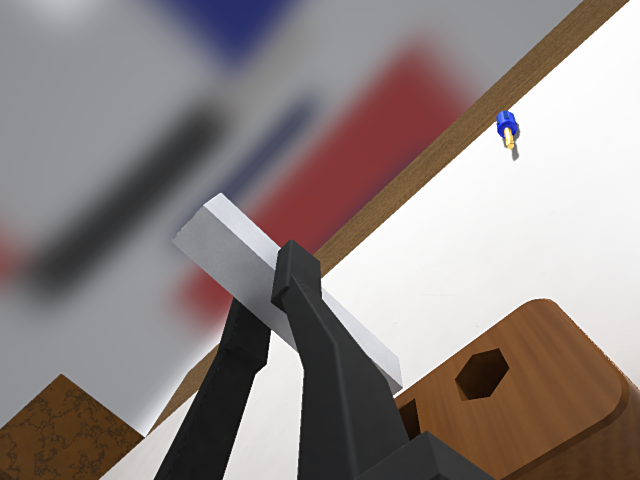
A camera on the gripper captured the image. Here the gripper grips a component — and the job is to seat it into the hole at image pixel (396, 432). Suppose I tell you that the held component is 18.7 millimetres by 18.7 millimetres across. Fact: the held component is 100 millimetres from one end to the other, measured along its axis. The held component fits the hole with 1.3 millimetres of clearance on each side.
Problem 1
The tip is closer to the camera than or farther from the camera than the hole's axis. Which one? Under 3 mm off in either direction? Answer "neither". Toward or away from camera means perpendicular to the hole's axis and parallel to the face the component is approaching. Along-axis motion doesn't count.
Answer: farther
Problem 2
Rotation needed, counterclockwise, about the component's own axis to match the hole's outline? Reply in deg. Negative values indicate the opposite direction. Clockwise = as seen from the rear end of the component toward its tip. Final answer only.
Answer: 0
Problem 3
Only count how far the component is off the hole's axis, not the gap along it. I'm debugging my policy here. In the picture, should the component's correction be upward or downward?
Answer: Downward
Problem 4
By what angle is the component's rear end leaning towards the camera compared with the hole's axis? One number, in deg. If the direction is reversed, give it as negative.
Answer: 1
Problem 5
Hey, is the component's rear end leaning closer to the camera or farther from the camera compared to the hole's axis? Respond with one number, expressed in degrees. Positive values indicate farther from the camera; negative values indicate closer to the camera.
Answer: -1
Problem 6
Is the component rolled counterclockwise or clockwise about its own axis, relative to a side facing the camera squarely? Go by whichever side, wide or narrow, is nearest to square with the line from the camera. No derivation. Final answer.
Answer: clockwise
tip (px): (384, 385)
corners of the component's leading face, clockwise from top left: (367, 383), (399, 358), (403, 388), (367, 414)
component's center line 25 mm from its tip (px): (341, 346)
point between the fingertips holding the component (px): (276, 279)
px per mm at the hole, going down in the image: 2.7
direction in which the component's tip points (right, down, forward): [0.71, 0.68, 0.17]
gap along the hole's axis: 9.0 mm
